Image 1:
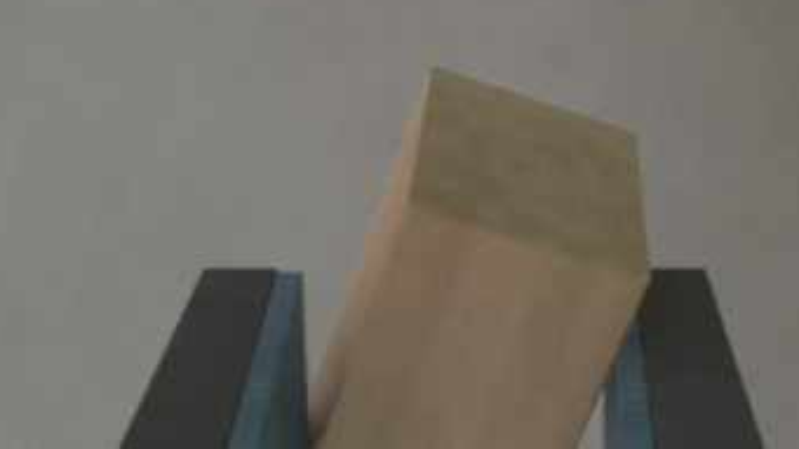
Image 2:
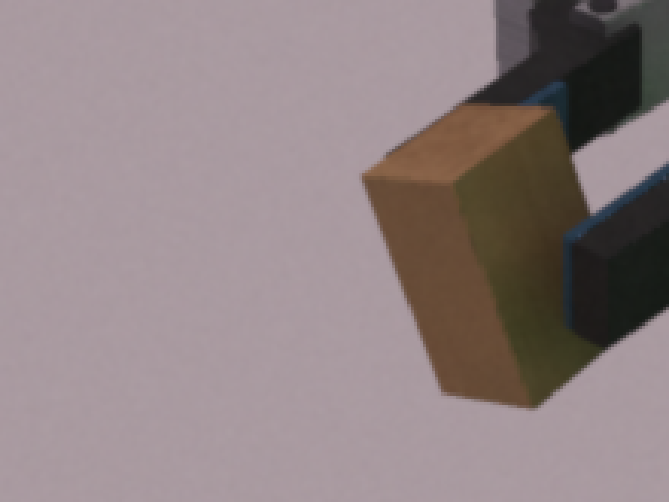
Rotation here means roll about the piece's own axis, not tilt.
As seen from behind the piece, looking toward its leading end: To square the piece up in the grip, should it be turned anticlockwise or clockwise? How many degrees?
anticlockwise, 19.5°
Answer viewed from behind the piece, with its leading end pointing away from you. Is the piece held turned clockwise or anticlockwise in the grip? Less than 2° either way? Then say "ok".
clockwise
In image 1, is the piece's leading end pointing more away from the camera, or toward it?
away
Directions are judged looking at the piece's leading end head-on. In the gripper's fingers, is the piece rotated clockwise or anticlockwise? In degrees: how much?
anticlockwise, 19.5°
